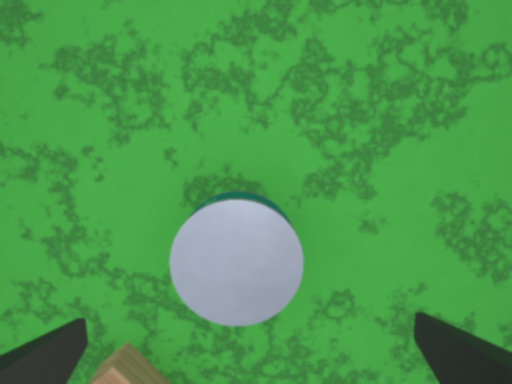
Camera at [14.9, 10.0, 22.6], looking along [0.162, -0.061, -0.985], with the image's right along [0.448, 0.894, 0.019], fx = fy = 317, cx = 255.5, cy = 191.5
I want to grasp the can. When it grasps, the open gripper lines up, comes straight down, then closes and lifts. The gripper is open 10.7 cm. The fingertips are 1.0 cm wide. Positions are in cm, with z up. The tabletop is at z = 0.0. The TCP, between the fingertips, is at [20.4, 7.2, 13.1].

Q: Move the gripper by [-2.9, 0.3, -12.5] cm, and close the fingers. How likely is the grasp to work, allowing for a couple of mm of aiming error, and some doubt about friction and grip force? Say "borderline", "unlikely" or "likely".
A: unlikely

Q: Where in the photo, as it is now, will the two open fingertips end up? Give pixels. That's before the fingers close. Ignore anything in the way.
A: [159, 187] and [312, 185]

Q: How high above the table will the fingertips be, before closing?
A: 0.6 cm

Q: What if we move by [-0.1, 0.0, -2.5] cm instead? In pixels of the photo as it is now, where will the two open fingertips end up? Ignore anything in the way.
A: [117, 291] and [381, 286]

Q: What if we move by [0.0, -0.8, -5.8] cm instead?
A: [130, 268] and [341, 265]
